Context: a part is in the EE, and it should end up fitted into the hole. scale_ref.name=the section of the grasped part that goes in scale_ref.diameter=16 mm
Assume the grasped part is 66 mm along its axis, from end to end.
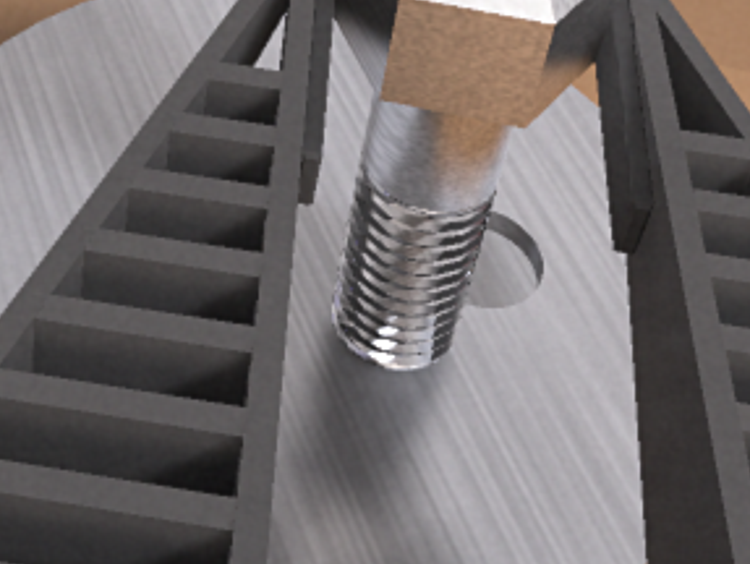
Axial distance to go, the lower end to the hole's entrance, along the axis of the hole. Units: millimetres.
1.4 mm
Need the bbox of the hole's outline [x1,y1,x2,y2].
[416, 207, 543, 307]
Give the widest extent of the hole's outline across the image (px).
130
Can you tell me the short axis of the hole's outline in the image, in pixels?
96
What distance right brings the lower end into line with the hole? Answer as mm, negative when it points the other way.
8.2
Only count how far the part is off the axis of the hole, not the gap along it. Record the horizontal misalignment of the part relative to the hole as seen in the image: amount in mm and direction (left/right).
8.2 mm left
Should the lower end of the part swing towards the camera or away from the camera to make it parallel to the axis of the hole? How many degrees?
1° towards
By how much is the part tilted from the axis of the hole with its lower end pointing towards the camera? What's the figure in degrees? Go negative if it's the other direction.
-1
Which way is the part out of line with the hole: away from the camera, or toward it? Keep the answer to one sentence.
It is out of line toward the camera.
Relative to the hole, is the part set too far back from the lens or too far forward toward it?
Too far forward toward the lens, 15.3 mm.
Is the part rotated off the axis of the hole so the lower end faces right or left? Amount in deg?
1° right
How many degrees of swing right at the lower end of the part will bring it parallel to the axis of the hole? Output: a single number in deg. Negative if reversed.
-1
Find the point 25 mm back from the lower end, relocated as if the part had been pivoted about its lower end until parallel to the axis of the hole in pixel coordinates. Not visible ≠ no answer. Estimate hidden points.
(427, 186)
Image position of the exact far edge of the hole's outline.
(491, 210)
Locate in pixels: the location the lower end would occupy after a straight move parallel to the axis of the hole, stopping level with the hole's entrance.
(391, 326)
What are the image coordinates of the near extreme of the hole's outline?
(467, 304)
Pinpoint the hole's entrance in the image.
(479, 256)
